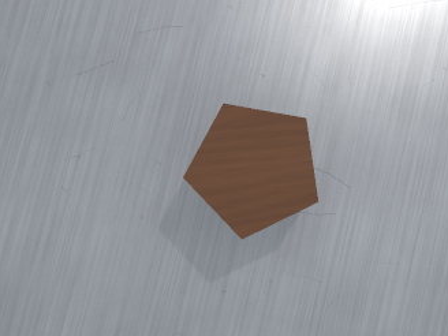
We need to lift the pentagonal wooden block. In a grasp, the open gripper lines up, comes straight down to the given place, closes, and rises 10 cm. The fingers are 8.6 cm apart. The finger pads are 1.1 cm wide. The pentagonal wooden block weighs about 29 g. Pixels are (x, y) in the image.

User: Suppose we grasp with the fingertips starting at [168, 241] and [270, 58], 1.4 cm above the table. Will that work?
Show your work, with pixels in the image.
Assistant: Way in: clear.
The fingers overlap it by 1.4 cm from their tips.
Width at the pads: 3.8 cm
Once gripped, the pads press on it about 20° from head-on.
Weight: about 29 g
Center of mass: [254, 168], 1.6 cm horizontally from the middle of where it's gripped
The pads can hold that.
Answer: Yes.
